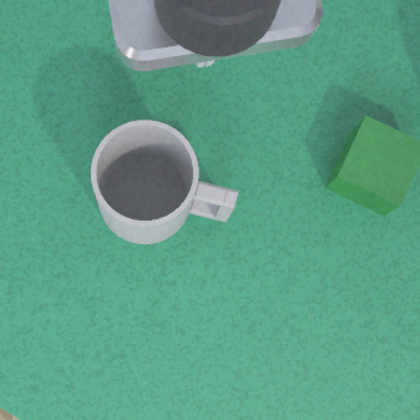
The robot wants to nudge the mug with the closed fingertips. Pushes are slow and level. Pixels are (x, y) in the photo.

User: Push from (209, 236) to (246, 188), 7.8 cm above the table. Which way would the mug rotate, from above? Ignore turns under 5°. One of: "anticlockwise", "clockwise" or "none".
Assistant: anticlockwise
